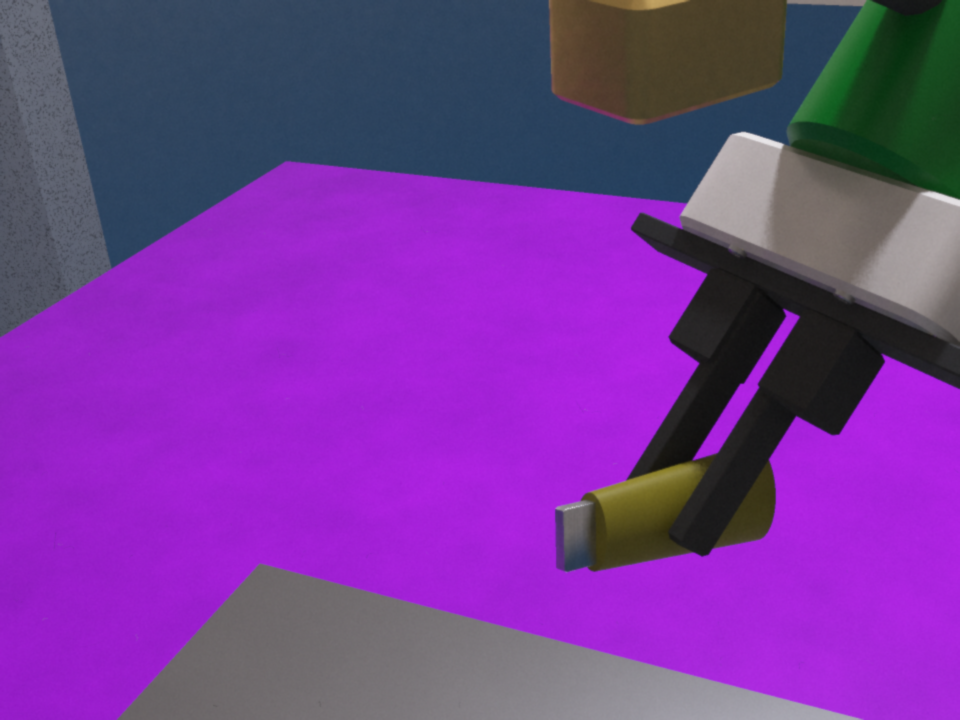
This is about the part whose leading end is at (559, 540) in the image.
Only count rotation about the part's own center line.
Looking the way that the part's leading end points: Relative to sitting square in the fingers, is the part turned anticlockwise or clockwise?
clockwise

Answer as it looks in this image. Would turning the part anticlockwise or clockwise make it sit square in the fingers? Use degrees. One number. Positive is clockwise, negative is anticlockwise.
16

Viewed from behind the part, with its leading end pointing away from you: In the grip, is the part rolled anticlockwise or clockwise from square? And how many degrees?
clockwise, 16 degrees

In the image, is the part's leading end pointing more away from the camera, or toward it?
toward
